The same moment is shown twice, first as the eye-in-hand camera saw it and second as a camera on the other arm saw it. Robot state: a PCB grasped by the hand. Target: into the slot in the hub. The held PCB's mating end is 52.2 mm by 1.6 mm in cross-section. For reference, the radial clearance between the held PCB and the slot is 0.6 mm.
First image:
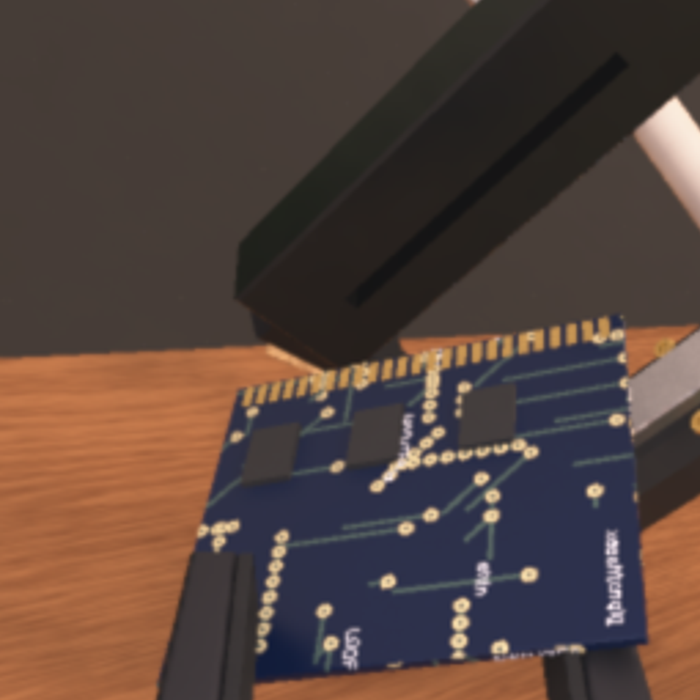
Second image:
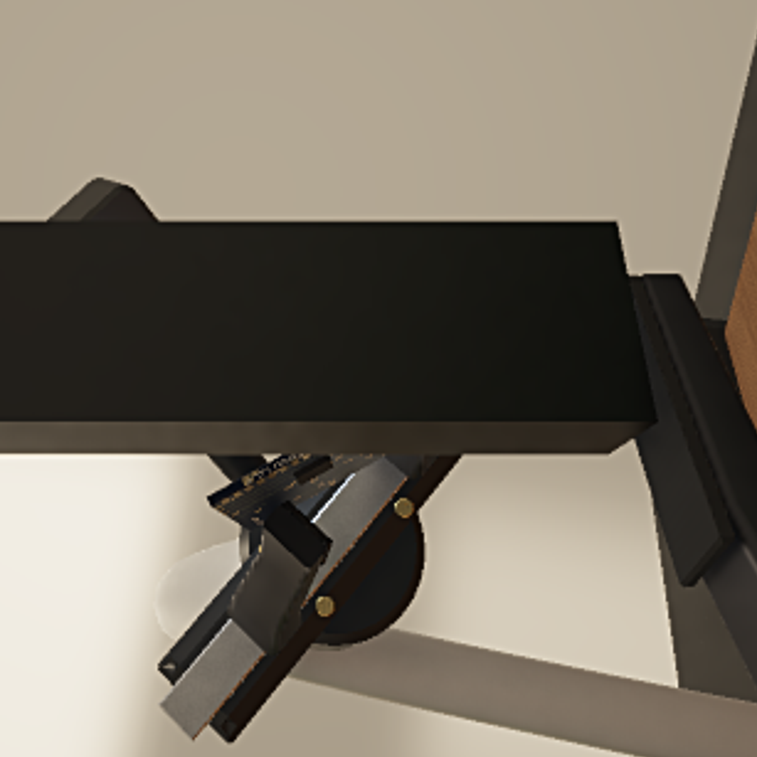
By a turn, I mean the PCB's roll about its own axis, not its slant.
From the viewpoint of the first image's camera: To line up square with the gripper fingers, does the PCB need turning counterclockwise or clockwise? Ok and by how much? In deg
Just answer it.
21° clockwise
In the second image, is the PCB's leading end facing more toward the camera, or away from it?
toward
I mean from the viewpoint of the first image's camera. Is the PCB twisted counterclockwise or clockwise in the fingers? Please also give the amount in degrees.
21° counterclockwise
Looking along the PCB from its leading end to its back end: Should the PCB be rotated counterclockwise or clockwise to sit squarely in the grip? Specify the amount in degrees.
21° counterclockwise
